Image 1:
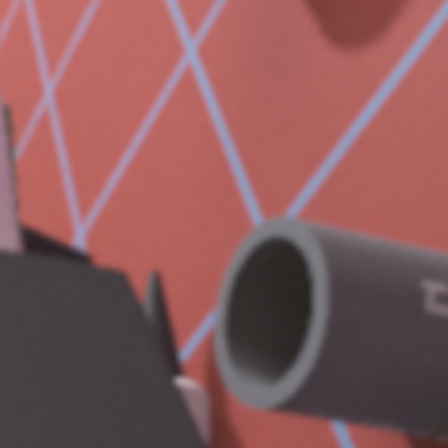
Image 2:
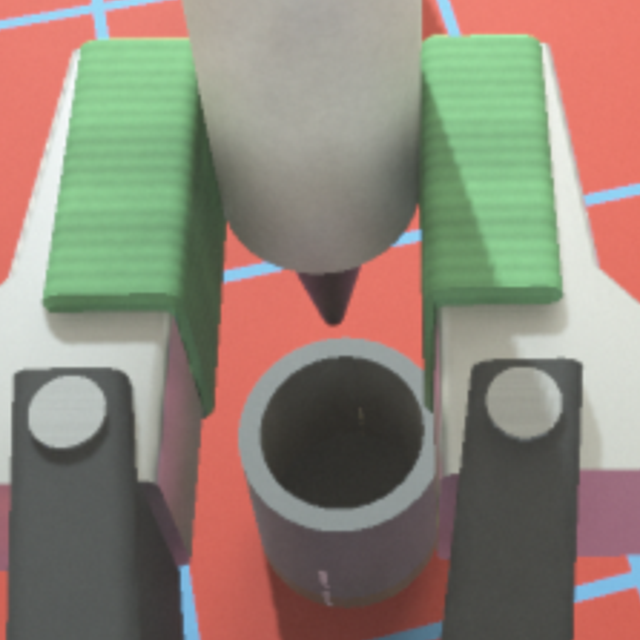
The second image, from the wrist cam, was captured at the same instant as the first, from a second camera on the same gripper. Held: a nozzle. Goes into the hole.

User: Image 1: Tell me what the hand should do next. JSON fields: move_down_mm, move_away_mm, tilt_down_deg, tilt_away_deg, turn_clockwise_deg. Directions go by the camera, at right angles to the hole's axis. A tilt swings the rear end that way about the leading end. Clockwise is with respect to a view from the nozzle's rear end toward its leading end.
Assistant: {"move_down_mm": 1.2, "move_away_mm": -0.8, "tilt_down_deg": 0, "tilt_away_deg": 0, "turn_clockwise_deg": 0}
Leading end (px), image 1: (90, 263)
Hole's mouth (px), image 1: (266, 311)
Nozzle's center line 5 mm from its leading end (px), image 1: (46, 254)
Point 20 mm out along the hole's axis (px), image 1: (103, 278)
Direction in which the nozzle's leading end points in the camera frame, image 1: [0.94, 0.21, 0.28]
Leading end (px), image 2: (333, 316)
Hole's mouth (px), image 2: (342, 430)
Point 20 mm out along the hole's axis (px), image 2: (333, 338)
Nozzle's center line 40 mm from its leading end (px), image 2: (306, 29)
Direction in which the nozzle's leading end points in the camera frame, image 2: [-0.02, 0.61, 0.79]
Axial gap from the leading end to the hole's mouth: 21.4 mm
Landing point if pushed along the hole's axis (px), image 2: (342, 417)
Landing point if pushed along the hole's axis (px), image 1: (264, 299)
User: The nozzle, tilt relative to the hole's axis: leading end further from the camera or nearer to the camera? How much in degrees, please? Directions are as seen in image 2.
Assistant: Nearer, 1°
